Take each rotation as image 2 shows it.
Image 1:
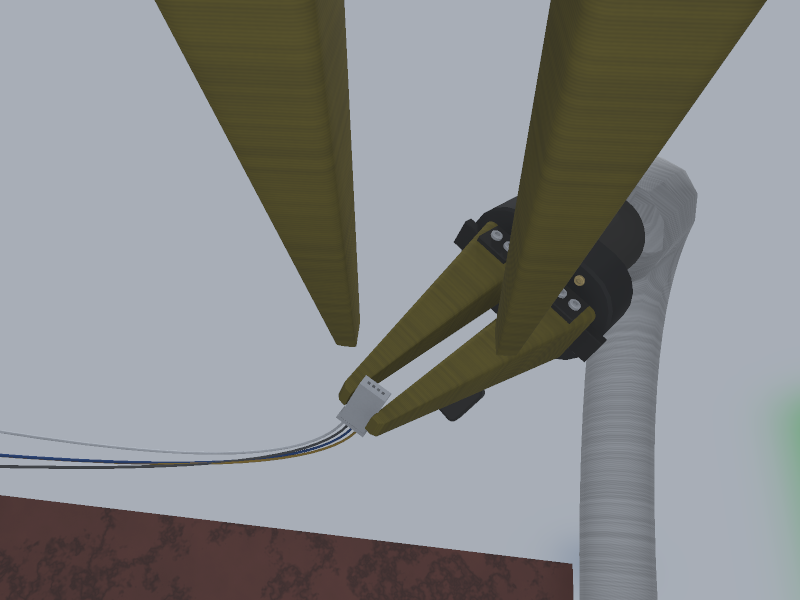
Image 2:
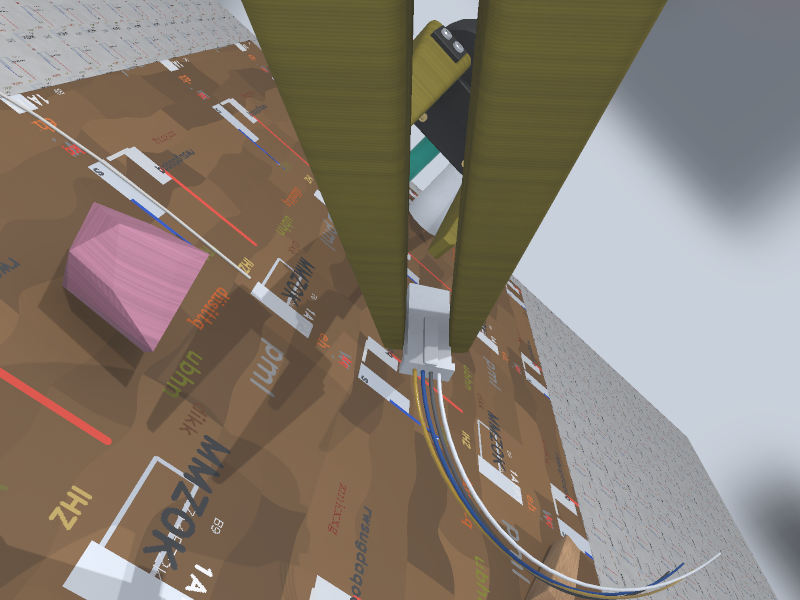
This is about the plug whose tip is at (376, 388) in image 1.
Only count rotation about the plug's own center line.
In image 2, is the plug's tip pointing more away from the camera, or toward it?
away

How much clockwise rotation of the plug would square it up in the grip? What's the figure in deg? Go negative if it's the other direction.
-15

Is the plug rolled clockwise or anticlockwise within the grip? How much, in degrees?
clockwise, 15°
